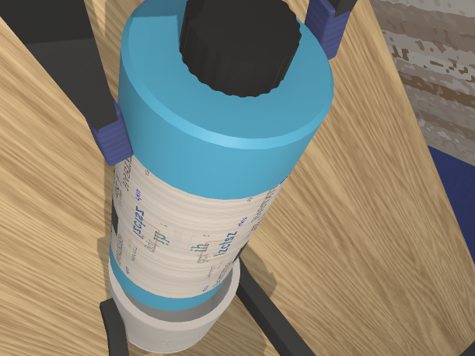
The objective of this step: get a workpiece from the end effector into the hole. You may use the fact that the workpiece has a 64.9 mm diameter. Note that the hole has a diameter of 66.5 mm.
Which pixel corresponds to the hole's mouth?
[176, 265]
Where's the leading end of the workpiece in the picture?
[169, 255]
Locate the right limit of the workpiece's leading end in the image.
[222, 271]
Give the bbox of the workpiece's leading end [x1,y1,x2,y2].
[113, 207, 223, 308]
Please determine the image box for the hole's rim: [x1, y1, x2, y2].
[116, 213, 232, 322]
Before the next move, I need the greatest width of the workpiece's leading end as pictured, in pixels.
111 px
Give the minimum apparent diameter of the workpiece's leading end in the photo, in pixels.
99 px
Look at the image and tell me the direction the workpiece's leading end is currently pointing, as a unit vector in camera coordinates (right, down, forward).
[-0.22, 0.41, 0.88]
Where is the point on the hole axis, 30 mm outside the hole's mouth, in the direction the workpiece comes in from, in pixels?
[182, 245]
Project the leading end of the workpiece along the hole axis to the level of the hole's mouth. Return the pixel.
[167, 263]
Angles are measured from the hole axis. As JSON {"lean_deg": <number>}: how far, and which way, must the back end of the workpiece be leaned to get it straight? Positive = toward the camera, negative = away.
{"lean_deg": 4}
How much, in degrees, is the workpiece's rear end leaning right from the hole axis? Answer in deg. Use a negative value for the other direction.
1
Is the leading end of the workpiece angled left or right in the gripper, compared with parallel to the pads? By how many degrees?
left, 14°
